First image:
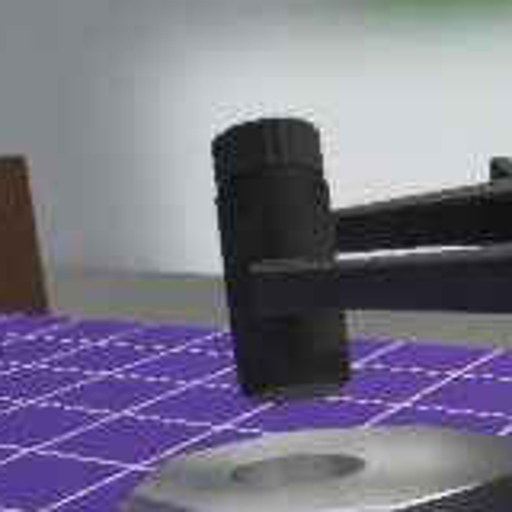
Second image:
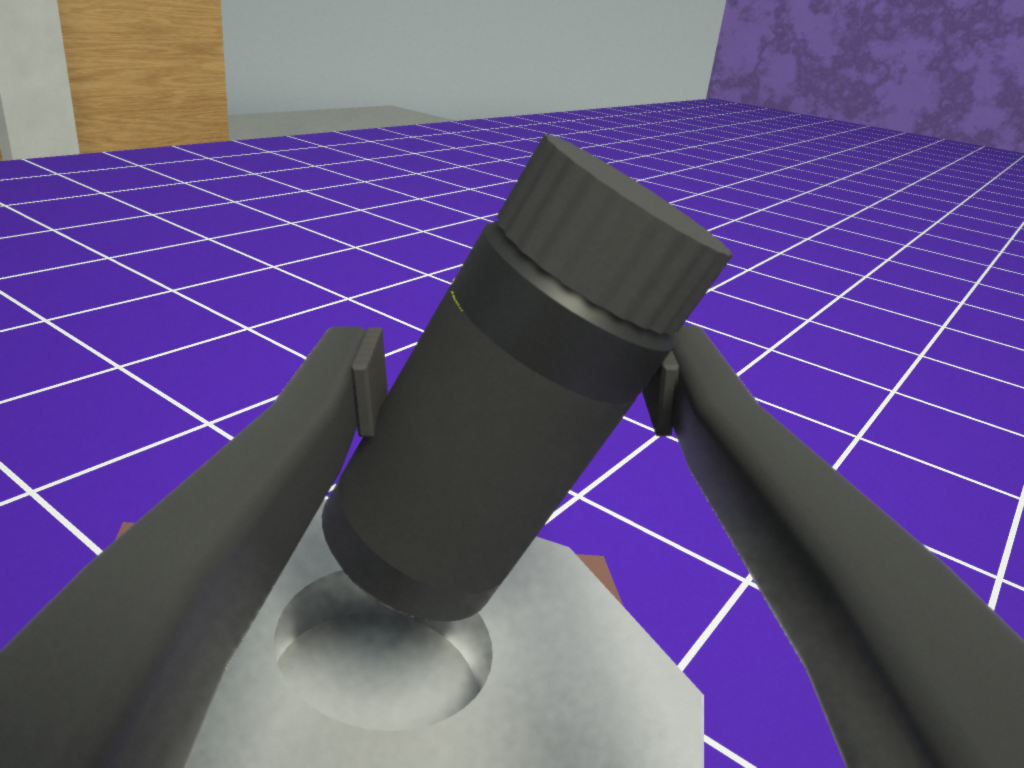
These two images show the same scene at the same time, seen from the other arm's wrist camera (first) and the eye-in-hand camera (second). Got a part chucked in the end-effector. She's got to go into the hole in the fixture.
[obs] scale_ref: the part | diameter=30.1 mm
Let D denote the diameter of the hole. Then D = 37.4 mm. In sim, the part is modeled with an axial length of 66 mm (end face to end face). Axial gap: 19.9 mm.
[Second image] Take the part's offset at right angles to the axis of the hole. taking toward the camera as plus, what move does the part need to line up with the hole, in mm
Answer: -1.6 mm
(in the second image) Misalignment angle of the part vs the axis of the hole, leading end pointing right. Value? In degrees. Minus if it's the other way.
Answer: -18
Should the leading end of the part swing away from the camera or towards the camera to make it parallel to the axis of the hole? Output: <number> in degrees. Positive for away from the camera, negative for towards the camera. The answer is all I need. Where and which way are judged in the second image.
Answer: 1
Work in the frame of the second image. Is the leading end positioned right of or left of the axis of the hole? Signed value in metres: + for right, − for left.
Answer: 0.0003
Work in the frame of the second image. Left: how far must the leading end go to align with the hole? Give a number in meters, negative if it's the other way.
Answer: 0.0003
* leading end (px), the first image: [296, 393]
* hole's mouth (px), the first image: [297, 469]
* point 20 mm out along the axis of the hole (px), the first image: [290, 394]
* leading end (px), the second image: [404, 554]
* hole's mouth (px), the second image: [386, 638]
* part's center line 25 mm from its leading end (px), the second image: [481, 436]
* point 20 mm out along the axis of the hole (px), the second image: [404, 547]
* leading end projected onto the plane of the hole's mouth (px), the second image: [386, 645]
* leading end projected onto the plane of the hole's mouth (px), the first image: [303, 468]
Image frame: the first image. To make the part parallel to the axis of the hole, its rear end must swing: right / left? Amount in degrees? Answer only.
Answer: 2 degrees right
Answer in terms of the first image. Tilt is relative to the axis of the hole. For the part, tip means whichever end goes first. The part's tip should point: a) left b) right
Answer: a
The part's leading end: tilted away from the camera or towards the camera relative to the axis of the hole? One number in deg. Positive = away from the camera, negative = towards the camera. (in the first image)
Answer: -18
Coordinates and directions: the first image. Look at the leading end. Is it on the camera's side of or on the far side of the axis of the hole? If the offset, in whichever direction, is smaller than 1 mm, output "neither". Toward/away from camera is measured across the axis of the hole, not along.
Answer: neither
